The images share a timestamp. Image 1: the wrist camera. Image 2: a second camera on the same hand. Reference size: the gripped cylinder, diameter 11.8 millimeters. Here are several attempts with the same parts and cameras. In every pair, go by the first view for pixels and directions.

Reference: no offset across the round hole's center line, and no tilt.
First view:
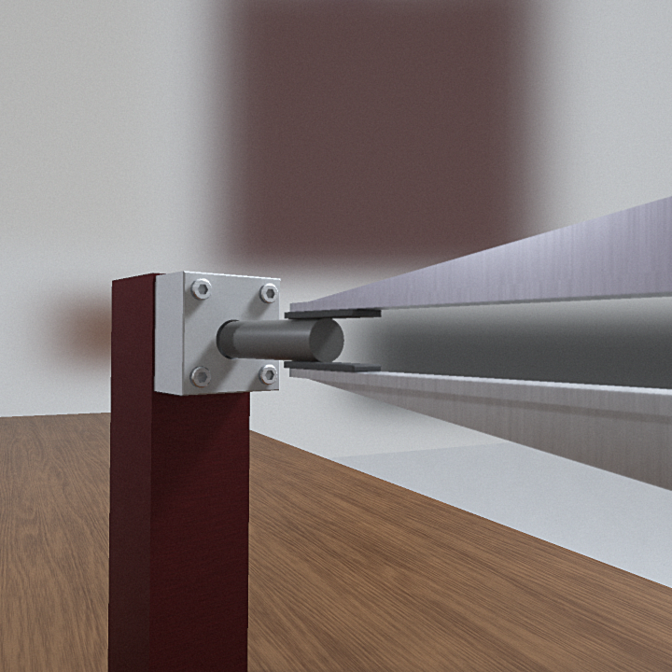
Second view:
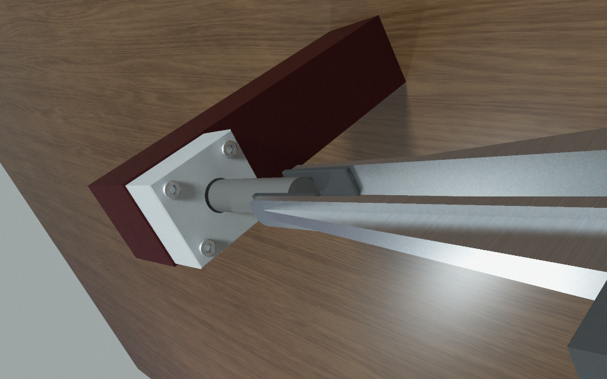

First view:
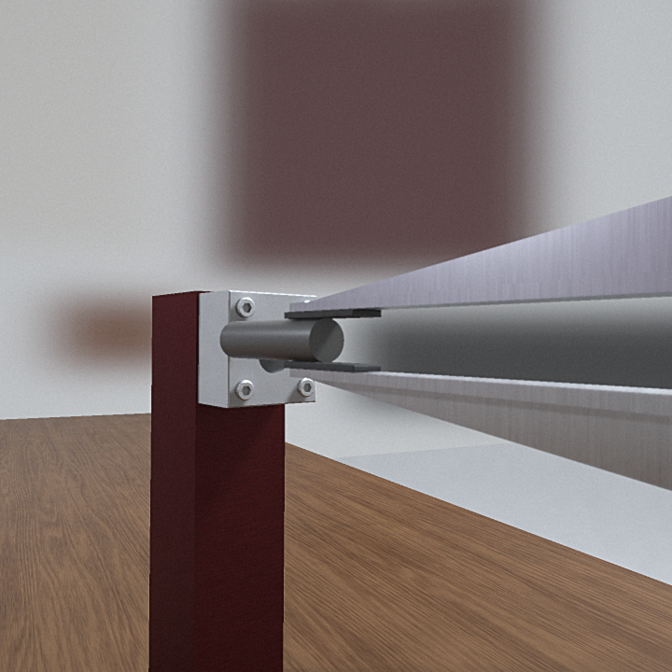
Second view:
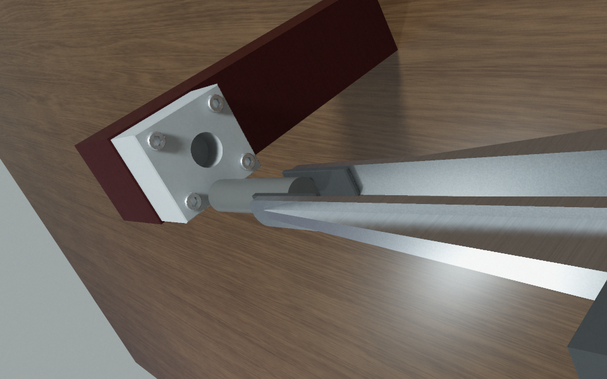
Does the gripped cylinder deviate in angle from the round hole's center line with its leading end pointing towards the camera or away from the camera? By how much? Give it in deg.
0 degrees
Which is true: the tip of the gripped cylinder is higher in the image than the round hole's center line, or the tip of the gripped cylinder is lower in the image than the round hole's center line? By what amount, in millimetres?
Higher, 4.6 mm
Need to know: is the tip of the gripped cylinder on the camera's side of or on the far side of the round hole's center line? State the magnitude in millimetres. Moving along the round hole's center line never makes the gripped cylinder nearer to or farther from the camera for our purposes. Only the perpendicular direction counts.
Camera's side, 16.6 mm
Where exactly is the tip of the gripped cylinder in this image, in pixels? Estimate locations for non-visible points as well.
[236, 339]
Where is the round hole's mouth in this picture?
[274, 354]

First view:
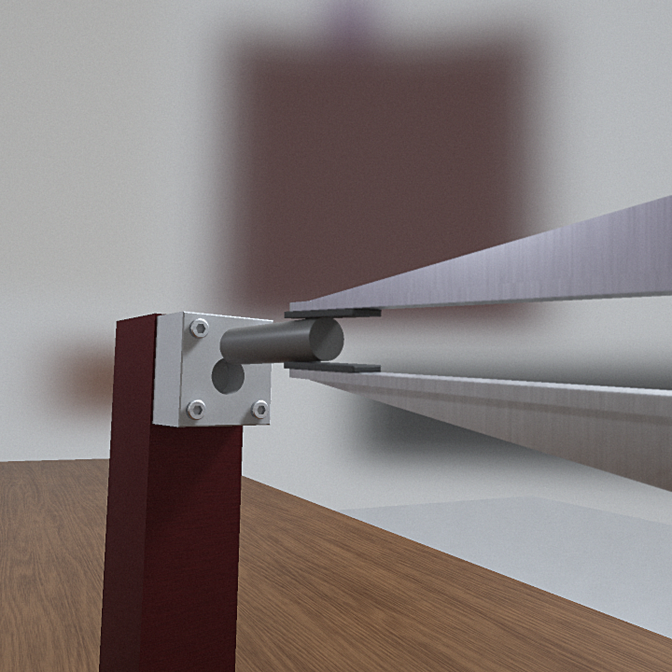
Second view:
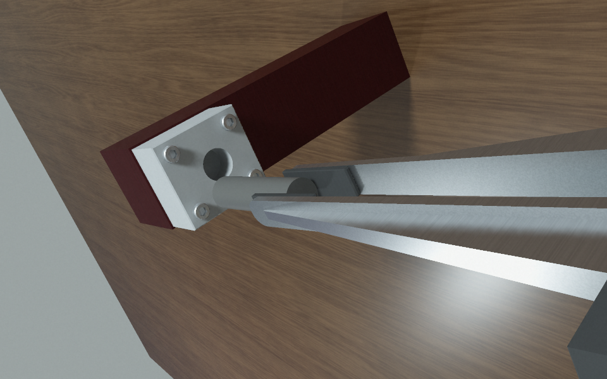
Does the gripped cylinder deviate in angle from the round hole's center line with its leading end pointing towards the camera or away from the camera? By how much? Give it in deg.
0 degrees
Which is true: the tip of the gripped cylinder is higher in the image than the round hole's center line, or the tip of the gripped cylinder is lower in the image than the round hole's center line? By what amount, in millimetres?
Higher, 9.7 mm
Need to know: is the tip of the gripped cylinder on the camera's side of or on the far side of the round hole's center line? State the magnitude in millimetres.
Camera's side, 5.9 mm
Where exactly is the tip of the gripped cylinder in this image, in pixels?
[236, 346]
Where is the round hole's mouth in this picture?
[228, 376]

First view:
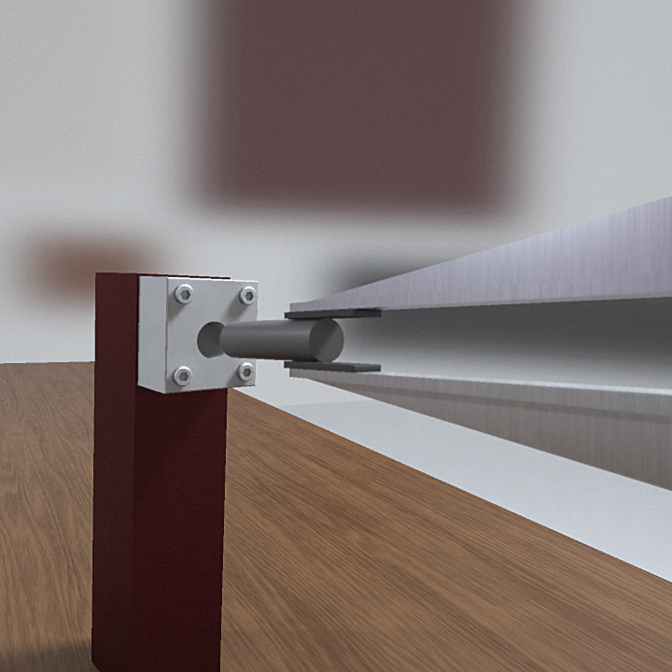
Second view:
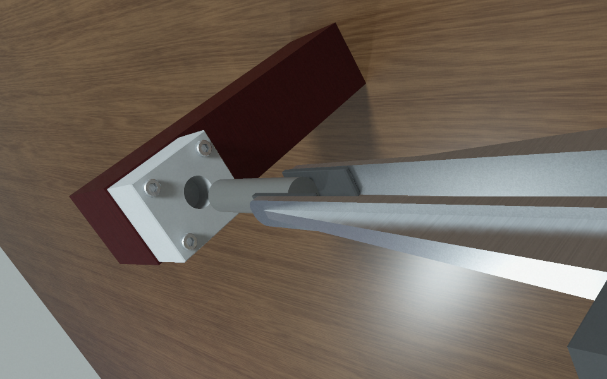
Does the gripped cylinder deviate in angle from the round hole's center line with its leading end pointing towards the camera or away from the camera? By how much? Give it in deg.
Away, 3 degrees
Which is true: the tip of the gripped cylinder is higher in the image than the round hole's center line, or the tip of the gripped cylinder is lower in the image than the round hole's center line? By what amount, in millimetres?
Higher, 1.4 mm
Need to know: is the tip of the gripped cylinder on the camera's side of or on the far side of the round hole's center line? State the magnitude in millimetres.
Camera's side, 2.2 mm
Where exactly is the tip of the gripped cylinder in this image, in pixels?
[236, 339]
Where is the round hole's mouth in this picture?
[213, 340]

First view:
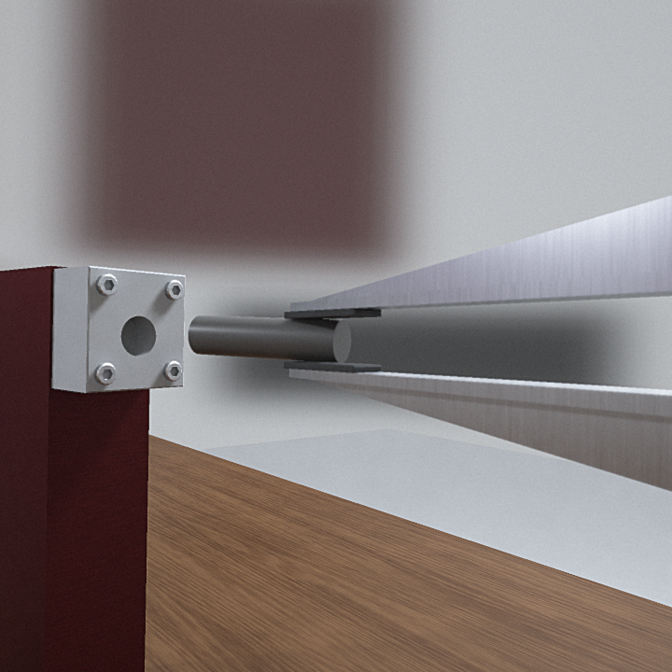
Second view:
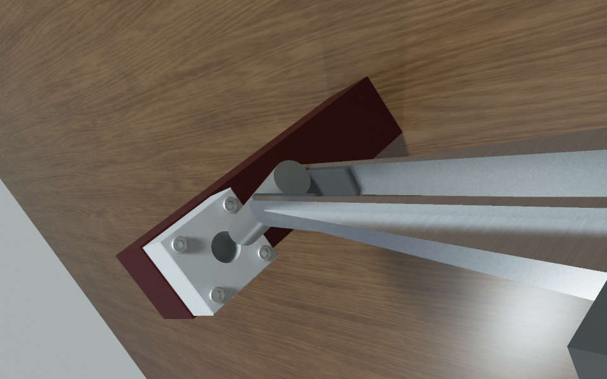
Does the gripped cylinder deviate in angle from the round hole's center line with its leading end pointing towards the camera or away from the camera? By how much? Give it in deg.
Towards, 14 degrees
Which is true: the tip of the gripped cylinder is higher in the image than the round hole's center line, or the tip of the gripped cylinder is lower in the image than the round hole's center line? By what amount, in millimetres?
Higher, 1.0 mm
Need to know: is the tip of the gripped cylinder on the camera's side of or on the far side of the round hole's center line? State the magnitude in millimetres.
Far side, 5.1 mm
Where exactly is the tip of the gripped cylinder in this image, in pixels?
[200, 334]
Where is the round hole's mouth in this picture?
[139, 336]
